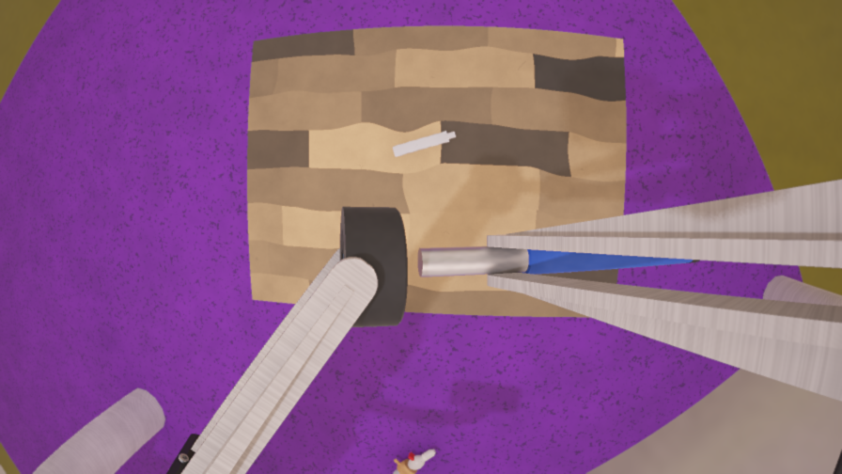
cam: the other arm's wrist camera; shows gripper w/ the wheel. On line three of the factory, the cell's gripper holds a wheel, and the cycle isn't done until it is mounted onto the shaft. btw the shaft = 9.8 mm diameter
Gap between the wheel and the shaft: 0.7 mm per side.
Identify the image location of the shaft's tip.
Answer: (420, 262)
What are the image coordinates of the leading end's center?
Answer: (395, 266)
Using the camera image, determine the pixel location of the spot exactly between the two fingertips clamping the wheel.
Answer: (363, 254)
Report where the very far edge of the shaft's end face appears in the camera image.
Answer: (417, 262)
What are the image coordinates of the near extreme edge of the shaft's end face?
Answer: (422, 262)
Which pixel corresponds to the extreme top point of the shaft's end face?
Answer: (419, 247)
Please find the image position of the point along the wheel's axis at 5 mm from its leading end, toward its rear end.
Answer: (380, 266)
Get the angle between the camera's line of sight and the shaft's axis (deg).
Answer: 79.9°
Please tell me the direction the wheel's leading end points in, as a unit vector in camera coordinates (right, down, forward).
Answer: [0.97, 0.00, 0.24]
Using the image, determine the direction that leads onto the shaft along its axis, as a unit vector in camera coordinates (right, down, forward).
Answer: [0.98, -0.02, 0.18]
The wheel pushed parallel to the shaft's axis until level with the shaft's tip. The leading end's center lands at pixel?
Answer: (420, 265)
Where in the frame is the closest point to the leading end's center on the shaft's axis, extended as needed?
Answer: (395, 263)
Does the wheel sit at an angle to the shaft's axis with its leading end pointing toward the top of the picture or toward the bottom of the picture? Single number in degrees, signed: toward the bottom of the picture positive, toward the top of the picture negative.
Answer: 0.9
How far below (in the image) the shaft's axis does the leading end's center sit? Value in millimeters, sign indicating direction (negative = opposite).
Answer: 1.1
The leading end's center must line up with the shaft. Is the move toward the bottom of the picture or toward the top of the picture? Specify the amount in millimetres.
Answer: Up, 1.1 mm
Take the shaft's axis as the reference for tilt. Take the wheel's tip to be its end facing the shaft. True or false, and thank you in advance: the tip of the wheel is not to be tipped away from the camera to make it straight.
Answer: True
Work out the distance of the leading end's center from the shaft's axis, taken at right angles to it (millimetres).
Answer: 1.6 mm
